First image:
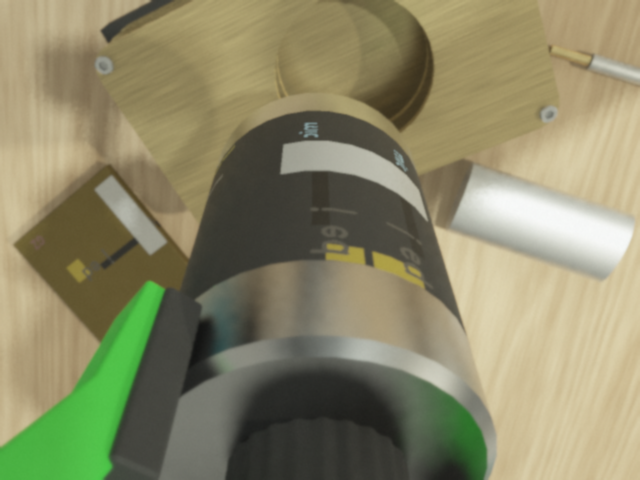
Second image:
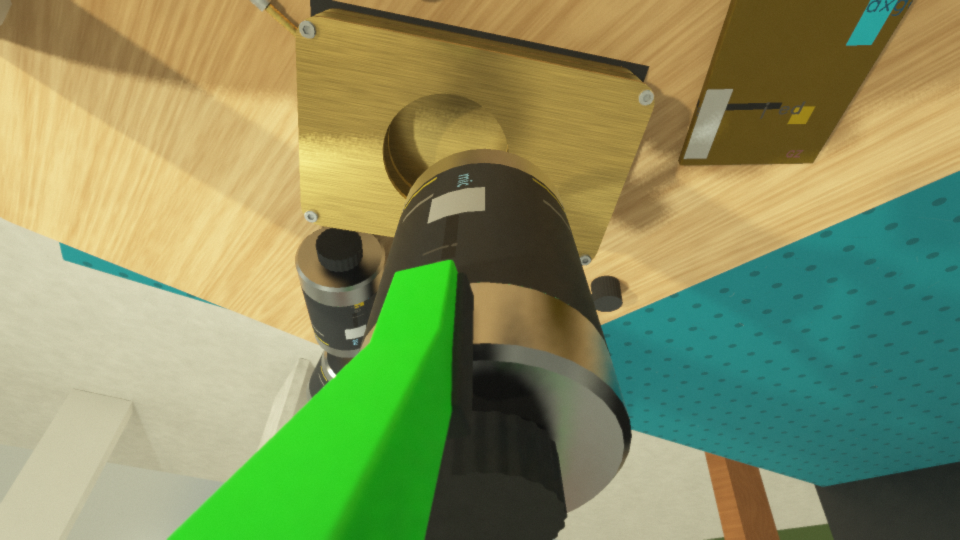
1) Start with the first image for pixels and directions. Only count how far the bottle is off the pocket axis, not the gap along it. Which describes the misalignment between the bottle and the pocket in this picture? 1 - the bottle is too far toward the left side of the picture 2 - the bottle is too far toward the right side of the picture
1
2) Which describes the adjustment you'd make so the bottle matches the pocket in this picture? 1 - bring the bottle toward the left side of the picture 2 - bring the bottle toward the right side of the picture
2
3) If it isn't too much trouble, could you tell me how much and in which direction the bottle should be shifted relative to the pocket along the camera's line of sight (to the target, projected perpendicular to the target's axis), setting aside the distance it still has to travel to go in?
9.5 mm toward the camera
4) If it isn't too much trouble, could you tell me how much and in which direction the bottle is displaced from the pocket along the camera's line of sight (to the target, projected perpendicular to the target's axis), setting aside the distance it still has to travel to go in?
9.5 mm away from the camera
